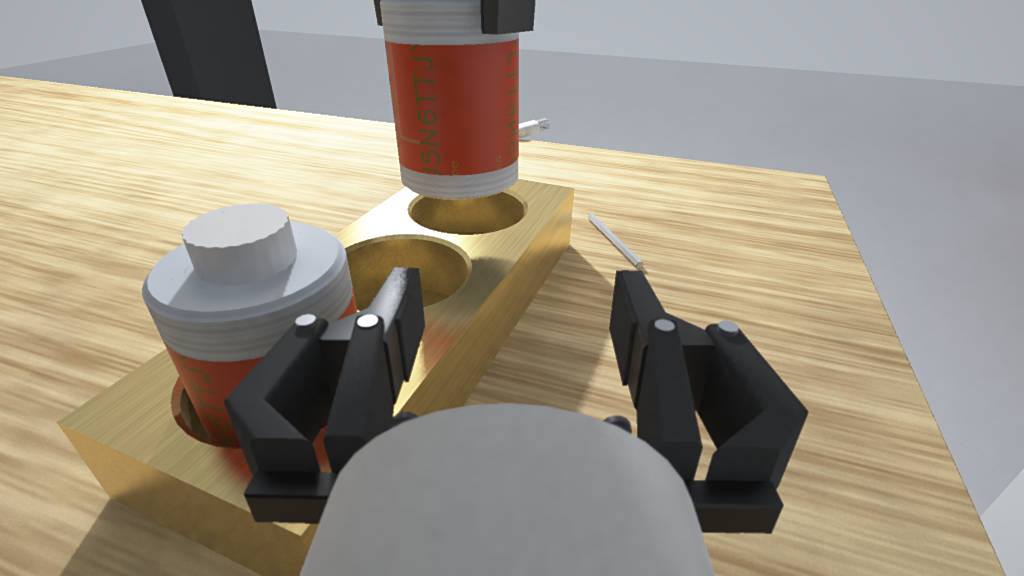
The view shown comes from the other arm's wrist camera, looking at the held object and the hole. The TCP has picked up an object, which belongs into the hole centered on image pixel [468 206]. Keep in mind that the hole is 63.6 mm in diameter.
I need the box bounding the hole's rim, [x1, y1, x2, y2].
[411, 184, 524, 233]
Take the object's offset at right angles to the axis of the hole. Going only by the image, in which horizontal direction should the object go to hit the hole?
Rightward
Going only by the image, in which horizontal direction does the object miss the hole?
Leftward
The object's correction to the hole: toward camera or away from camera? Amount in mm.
Away from camera, 31.8 mm.
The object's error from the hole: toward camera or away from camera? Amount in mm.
Toward camera, 31.8 mm.
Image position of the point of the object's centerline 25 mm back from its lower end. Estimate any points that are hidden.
[457, 126]
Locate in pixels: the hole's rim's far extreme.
[466, 184]
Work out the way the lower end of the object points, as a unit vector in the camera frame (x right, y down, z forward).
[0.00, 0.86, 0.51]
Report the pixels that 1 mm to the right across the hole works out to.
1.8
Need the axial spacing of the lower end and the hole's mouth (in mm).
28.7 mm
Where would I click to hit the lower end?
[460, 180]
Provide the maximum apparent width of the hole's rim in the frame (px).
114 px
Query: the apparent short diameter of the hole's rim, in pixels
49 px
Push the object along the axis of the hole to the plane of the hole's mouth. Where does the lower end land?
[462, 233]
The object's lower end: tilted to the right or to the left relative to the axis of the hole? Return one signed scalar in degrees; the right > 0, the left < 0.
1
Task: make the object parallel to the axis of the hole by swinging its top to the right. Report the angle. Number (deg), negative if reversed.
1
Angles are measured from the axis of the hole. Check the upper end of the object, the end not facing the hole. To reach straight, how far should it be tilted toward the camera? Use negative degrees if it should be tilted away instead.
3°
